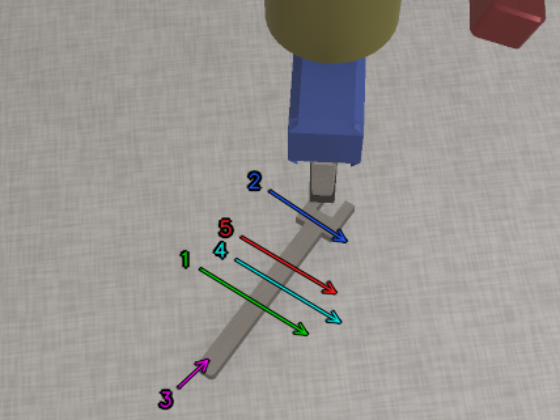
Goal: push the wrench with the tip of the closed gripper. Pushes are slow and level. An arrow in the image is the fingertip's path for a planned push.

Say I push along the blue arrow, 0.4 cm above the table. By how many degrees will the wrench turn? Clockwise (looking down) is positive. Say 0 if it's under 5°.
28
